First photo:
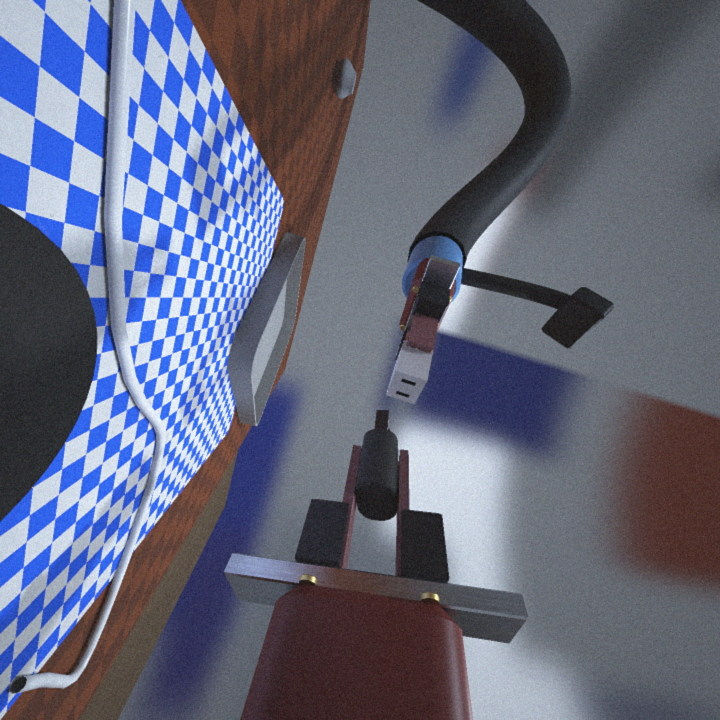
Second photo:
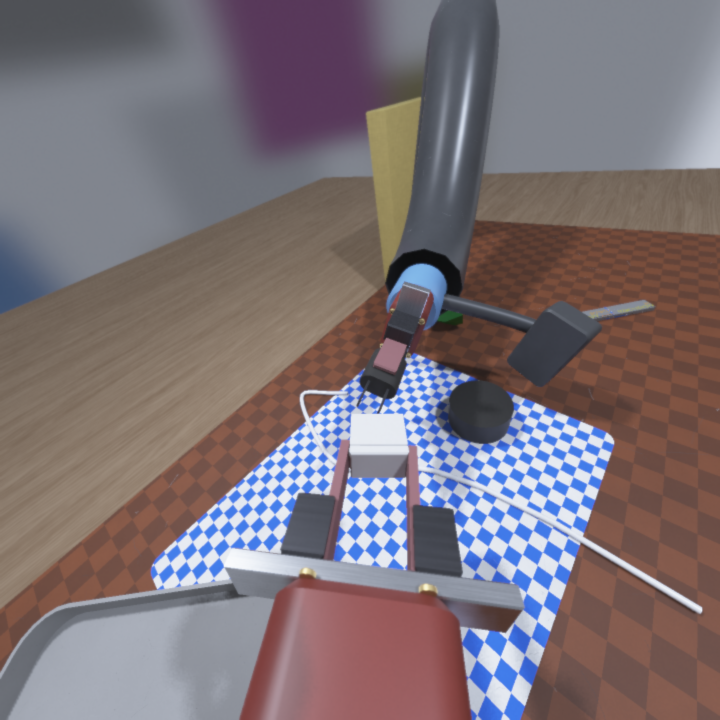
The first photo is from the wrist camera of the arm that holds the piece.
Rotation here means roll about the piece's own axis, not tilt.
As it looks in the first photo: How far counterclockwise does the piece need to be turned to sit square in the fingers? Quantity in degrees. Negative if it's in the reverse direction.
-5
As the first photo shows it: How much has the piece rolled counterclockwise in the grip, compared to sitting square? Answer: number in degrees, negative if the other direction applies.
+5
